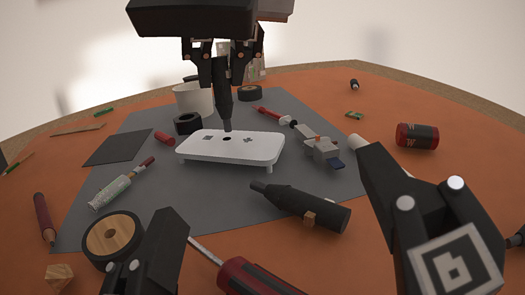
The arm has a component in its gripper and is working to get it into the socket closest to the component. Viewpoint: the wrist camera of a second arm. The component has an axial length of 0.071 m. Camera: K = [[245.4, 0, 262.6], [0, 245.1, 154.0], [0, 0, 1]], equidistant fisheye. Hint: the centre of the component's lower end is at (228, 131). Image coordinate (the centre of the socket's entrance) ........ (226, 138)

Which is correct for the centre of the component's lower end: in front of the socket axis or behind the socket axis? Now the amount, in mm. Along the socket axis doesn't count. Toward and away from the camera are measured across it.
Can't tell exactly from this view: probably between 2 mm in front and 8 mm behind. I'd look again from closer, or from another side.
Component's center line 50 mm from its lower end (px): (221, 80)
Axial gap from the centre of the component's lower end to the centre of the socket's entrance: 6 mm
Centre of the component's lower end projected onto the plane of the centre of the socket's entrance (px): (229, 136)
